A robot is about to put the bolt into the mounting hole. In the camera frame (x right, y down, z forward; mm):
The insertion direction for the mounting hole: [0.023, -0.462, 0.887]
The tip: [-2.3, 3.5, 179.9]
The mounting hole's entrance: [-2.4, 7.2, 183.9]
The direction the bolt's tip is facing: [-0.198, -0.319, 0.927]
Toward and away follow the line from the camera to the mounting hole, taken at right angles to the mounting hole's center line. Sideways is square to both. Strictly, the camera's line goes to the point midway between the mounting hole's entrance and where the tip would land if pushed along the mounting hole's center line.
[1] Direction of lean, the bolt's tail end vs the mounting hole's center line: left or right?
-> right
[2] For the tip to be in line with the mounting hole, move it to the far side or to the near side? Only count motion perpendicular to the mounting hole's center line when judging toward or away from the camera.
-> far side
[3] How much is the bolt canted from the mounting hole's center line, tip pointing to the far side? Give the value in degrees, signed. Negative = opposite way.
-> 9.4
